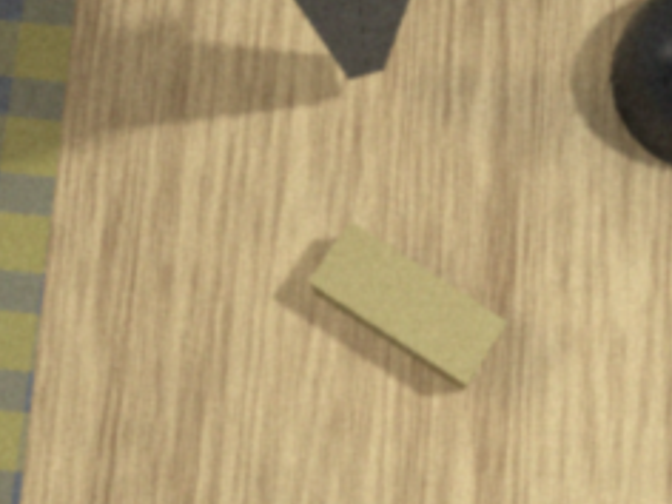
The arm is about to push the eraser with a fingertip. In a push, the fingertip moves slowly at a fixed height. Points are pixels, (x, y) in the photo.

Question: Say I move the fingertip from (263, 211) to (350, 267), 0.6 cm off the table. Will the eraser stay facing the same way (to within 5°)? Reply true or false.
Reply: true
